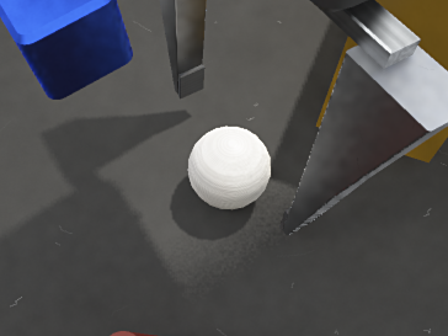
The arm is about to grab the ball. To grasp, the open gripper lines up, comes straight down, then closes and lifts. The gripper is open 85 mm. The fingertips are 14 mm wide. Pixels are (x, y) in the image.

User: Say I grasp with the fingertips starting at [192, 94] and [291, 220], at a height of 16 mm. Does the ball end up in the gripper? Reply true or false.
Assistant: true
